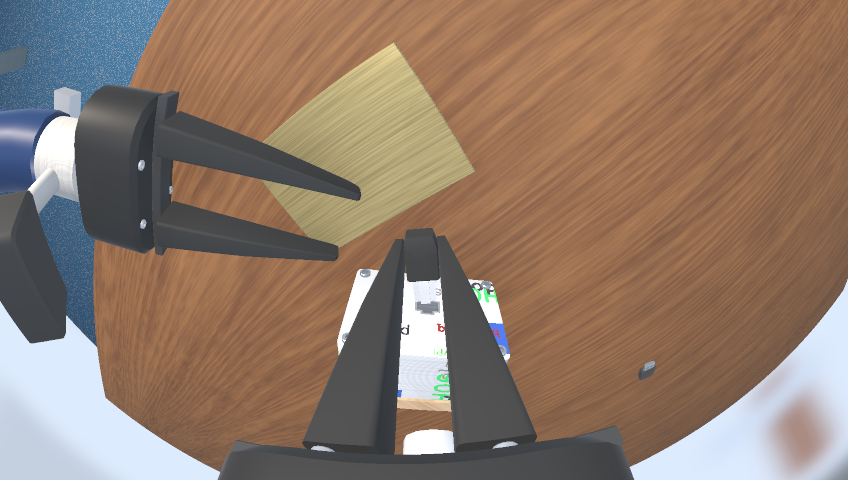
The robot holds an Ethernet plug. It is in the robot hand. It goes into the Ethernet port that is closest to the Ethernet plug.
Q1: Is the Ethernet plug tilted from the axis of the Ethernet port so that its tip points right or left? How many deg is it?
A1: Right, 12°
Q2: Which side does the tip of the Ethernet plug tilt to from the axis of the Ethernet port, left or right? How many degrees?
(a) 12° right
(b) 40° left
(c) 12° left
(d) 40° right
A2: a
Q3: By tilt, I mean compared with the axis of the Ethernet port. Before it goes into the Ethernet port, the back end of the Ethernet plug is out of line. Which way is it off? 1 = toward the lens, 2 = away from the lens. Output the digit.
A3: 2
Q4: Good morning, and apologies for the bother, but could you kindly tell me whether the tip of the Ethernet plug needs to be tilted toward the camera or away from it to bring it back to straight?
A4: Away
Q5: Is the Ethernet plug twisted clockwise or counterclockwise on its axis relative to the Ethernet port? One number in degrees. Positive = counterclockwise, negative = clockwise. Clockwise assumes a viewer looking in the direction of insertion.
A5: +1
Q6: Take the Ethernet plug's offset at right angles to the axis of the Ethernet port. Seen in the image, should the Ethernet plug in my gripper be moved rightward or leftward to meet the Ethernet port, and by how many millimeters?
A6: Rightward, 2 mm
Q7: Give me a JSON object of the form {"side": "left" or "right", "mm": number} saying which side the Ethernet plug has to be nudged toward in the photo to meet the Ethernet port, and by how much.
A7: {"side": "right", "mm": 2}
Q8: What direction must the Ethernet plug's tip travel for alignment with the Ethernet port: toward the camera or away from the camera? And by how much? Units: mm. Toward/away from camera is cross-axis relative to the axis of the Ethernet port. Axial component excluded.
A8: Away, 4 mm
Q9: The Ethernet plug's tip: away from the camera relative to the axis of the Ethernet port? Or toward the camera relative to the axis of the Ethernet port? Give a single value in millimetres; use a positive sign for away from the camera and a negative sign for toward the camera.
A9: -4
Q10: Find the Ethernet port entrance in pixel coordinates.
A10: (427,306)
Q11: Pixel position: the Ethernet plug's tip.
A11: (425,297)
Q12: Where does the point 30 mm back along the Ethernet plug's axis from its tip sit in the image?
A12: (421,250)
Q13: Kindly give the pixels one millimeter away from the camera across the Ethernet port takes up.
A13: 1.2
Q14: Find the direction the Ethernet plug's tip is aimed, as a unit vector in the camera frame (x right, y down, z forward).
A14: [0.09, 0.88, 0.46]
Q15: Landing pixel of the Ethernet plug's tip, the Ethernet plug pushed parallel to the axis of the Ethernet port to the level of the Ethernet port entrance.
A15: (423,309)
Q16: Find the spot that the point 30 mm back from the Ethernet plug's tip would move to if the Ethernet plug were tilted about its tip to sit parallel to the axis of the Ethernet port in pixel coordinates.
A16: (433,252)
